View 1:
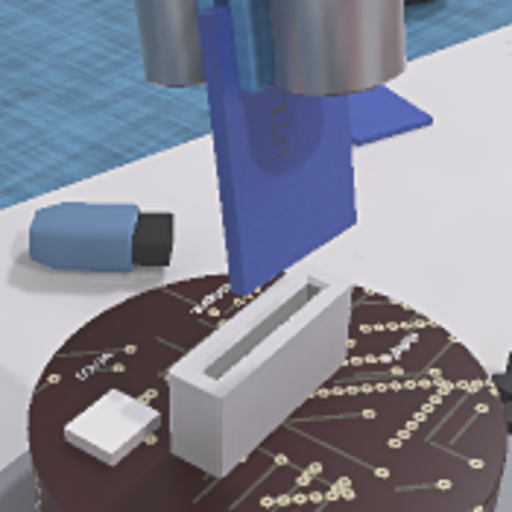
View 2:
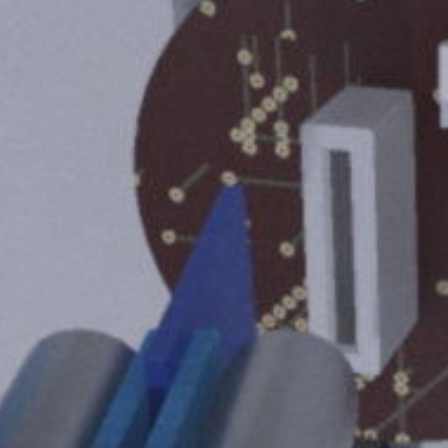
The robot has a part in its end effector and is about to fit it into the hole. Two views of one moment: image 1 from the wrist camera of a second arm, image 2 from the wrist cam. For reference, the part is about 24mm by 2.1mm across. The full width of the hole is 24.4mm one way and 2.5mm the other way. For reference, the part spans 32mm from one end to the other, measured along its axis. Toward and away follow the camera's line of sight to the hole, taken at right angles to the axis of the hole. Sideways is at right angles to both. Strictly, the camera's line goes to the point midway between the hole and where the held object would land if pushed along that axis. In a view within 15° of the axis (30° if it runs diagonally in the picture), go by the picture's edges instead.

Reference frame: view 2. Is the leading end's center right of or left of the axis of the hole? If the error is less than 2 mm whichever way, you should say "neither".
Left
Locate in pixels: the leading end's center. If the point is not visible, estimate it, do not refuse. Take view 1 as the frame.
(297, 257)
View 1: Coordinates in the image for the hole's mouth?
(264, 324)
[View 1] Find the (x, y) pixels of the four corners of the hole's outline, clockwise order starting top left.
(200, 368), (307, 278), (323, 285), (216, 376)
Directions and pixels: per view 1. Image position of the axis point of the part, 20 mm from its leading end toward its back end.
(282, 95)
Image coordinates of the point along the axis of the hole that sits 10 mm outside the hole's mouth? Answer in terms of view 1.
(266, 262)
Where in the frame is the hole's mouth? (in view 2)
(341, 251)
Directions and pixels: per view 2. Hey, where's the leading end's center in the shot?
(243, 283)
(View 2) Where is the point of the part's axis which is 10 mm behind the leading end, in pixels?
(222, 335)
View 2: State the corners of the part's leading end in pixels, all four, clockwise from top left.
(223, 183), (243, 183), (261, 378), (242, 378)
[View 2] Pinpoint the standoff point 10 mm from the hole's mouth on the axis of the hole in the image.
(307, 288)
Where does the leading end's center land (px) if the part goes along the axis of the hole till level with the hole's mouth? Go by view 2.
(294, 232)
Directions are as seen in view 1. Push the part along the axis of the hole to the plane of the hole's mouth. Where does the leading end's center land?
(292, 347)
